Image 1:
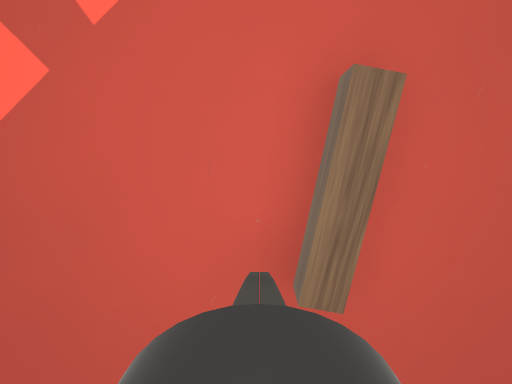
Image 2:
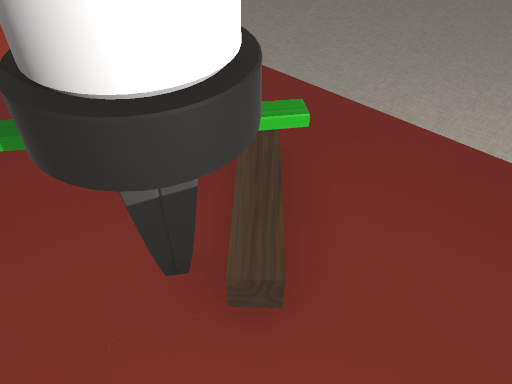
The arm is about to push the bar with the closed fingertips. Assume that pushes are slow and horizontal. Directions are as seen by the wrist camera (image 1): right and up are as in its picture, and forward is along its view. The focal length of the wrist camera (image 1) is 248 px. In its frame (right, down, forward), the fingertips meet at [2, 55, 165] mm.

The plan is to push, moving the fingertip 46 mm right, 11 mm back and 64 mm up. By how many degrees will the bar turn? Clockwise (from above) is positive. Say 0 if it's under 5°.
0

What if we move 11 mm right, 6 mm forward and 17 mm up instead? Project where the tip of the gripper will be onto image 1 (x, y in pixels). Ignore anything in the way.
[275, 247]

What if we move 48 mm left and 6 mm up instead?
[186, 266]

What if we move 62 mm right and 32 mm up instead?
[353, 226]

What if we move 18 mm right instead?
[286, 274]

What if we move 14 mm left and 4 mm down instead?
[238, 280]
